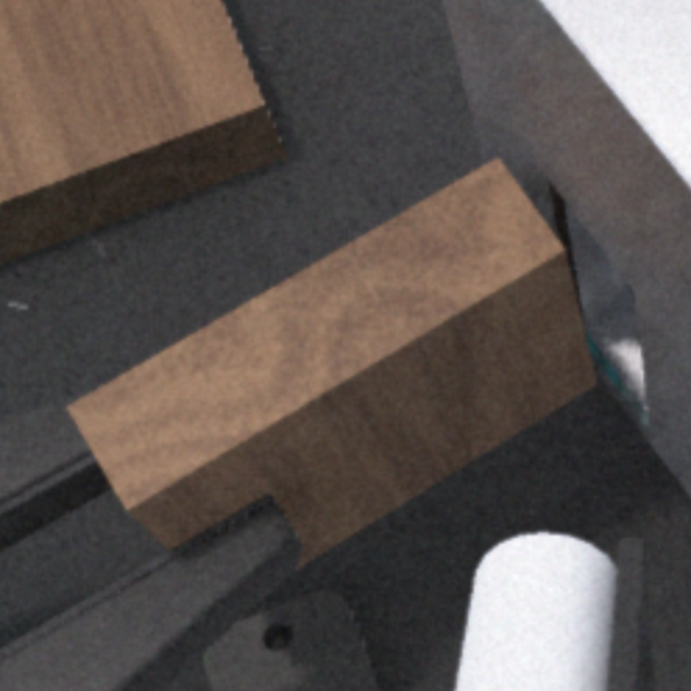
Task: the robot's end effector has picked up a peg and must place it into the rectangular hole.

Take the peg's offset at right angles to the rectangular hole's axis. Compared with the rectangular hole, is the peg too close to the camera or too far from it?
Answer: Too far

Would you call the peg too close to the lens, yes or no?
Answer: No

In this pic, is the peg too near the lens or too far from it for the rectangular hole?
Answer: Too far

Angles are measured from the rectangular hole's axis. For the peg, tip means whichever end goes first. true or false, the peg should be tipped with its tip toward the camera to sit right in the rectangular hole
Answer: false

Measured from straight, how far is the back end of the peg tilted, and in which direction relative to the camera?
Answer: 2°, away from the camera

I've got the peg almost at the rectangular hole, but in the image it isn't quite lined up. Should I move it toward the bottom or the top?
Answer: bottom
